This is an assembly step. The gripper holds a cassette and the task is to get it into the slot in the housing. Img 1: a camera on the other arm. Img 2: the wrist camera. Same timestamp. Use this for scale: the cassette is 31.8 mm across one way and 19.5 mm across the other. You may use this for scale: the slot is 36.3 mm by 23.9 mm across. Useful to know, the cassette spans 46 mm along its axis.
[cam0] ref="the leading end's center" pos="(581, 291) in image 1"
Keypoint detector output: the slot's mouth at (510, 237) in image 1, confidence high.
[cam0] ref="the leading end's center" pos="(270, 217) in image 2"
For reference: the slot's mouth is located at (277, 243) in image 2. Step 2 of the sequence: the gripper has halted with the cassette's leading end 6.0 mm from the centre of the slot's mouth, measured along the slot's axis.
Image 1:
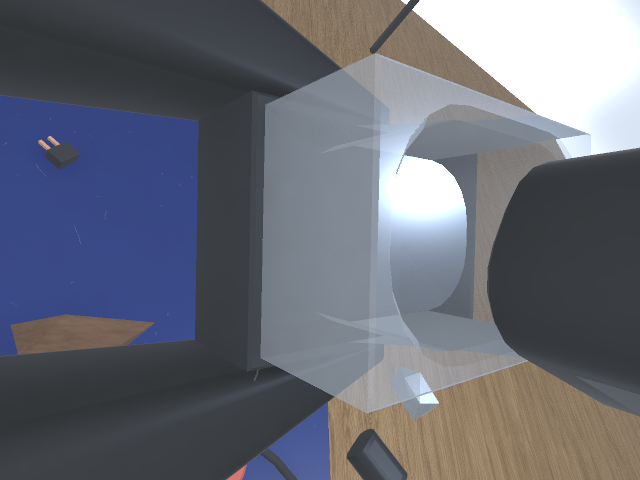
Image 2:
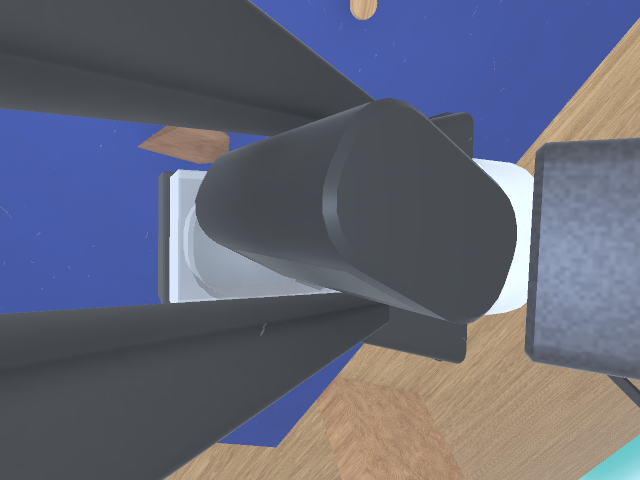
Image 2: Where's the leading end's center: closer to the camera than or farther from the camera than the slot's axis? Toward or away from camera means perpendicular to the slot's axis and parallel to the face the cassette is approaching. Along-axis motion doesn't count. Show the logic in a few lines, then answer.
Image 2: leading end at (270, 217), slot at (277, 243)
Image 1: leading end at (581, 291), slot at (510, 237)
Let g be the gap along the axis, d the offset away from image 2's camera, and s the offset downward in image 2
s ≈ -5.4 mm
In image 2 it looks -2.3 mm out along the axis: 0.33 g + 0.94 d + 0.08 s = -2.3
In image 1 it looks 7.1 mm out along the axis: 0.88 g - 0.48 d + 0.03 s = 7.1
Solving: g = 6.0 mm, d = -4.1 mm
So: closer
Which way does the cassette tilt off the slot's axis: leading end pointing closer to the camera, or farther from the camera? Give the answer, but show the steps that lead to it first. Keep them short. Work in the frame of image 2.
If it were straight, the cassette would be seen about 18° from end-on
It's seen about 26° from end-on
Its tail end leans 26 - 18 = 8° farther from the camera, so its leading end points closer to the camera
So: closer
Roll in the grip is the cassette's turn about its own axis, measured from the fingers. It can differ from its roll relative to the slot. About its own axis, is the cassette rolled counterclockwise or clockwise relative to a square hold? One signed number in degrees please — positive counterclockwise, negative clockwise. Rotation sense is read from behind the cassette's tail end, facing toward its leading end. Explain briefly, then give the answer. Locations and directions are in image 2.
Across its leading end, its midline runs from (252, 255) to (287, 180)
Square in the fingers, that would run from (269, 259) to (270, 175)
So it's rolled about 26° clockwise
So: -26
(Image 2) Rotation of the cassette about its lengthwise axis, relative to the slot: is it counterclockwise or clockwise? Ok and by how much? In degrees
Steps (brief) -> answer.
Across its leading end, its midline runs from (252, 255) to (287, 180)
Matched to the slot, that would run from (269, 259) to (271, 175)
So it's rolled about 26° clockwise
So: 26° clockwise
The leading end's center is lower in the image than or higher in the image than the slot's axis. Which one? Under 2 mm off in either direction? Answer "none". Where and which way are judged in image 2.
higher
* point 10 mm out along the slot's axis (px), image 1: (612, 239)
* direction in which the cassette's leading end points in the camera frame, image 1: [-0.48, -0.02, 0.87]
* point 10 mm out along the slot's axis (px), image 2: (293, 245)
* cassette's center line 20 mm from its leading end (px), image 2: (322, 218)
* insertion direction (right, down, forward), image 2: [-0.42, -0.05, 0.91]
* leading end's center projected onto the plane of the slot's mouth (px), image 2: (261, 217)
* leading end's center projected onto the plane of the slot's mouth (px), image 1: (525, 285)
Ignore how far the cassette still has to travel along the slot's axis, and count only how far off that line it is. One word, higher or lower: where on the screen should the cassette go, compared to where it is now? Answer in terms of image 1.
higher
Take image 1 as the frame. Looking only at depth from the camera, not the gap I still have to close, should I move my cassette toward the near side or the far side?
Toward the near side.
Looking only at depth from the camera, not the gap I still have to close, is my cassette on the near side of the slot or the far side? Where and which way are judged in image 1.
It's on the far side.
